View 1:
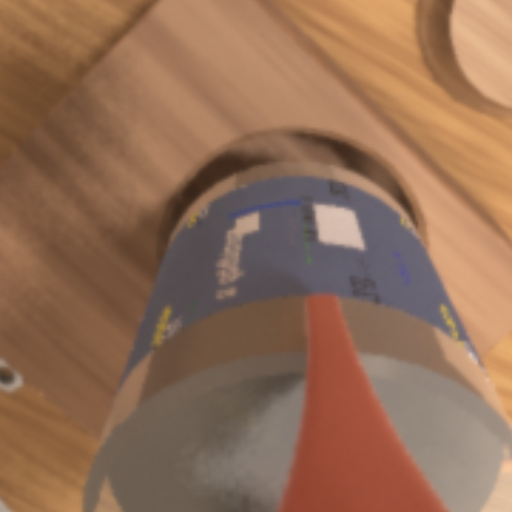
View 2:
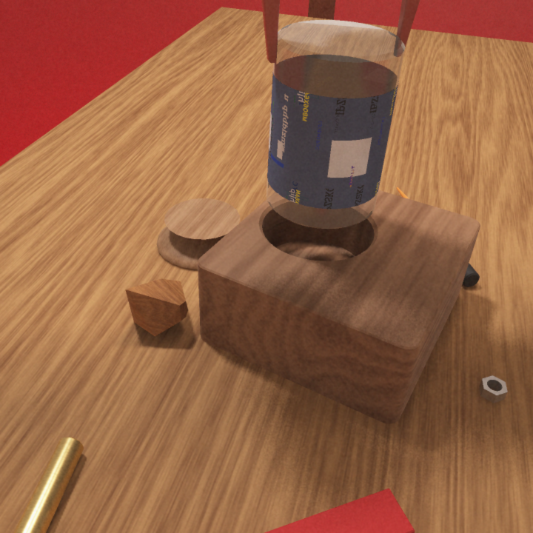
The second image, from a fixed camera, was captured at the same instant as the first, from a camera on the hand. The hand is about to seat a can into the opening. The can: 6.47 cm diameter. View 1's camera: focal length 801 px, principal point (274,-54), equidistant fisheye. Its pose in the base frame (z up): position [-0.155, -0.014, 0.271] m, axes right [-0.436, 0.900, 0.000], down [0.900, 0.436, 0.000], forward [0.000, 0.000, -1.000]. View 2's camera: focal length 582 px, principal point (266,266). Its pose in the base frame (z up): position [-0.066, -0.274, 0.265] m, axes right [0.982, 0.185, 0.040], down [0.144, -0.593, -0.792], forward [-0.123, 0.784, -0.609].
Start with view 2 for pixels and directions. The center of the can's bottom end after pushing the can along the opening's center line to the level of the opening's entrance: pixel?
(317,225)
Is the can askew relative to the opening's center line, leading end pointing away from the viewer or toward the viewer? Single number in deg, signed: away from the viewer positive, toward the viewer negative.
0
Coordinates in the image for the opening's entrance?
(318,225)
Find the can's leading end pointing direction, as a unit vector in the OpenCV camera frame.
[-0.05, 0.79, 0.61]
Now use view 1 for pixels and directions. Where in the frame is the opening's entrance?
(293,257)
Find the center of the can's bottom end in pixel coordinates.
(294,283)
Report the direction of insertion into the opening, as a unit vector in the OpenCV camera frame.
[0.00, 0.00, 1.00]
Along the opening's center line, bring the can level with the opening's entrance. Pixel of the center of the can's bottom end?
(293,256)
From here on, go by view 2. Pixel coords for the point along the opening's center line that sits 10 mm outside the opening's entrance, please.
(319,211)
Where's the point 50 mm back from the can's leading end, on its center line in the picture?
(330,120)
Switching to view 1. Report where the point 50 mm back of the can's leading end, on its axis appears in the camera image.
(301,389)
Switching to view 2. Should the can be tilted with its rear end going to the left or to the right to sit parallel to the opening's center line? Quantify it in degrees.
0°
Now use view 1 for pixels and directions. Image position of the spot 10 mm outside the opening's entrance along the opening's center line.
(294,272)
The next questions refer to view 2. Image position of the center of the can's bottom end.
(320,200)
